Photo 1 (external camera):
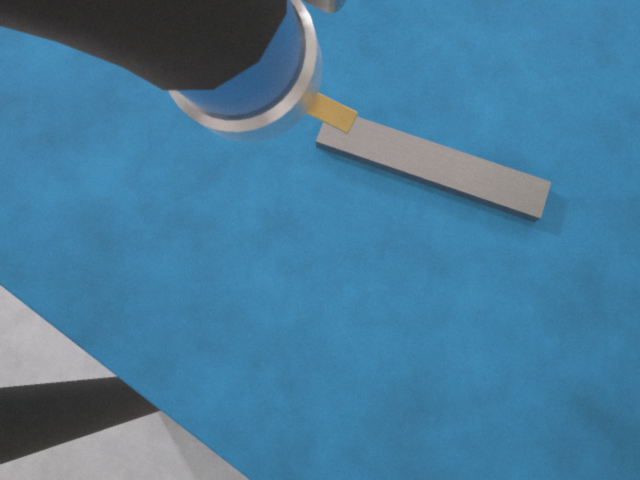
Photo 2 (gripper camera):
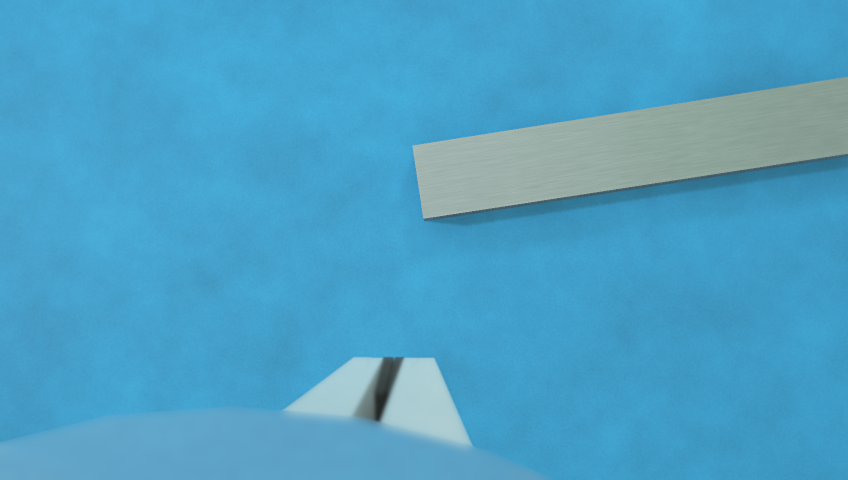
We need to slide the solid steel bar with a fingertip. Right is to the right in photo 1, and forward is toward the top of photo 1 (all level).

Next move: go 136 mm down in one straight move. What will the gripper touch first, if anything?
Nothing
